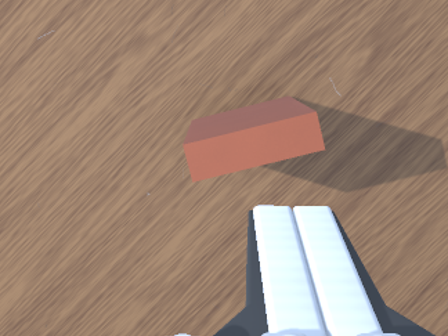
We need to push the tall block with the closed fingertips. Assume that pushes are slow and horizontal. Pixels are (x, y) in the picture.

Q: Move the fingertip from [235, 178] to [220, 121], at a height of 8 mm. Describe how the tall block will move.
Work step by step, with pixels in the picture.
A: In the picture, it goes mostly up.
The center of mass is at [248, 132]. Projected to the push's height, it's at [244, 124].
The push's line passes left of the center of mass.
Pushing up, left of the center of mass, turns it clockwise.
Answer: It slides, and turns clockwise by about 40° (seen from above).
